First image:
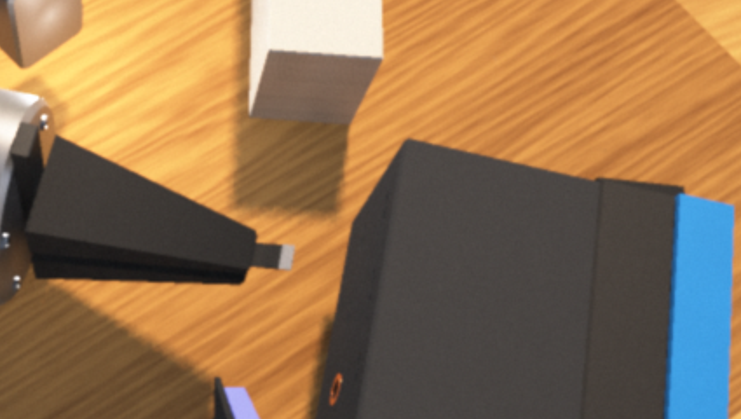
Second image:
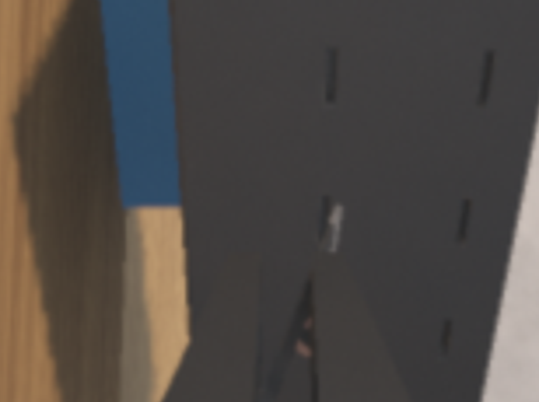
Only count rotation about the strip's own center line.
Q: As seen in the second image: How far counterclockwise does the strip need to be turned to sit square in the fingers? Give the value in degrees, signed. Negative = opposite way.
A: 5
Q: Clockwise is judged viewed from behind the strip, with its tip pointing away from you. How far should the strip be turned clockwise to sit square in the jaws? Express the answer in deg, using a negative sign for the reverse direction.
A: -5
